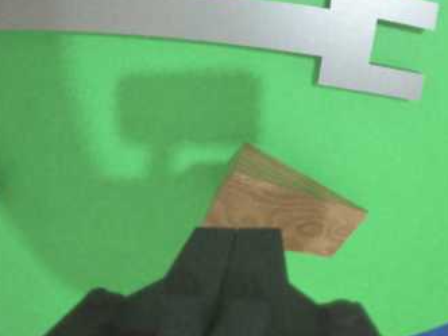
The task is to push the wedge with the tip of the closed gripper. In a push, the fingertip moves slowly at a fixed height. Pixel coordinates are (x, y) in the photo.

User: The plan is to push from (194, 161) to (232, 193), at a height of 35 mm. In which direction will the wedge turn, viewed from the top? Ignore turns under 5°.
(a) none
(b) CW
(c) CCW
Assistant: a
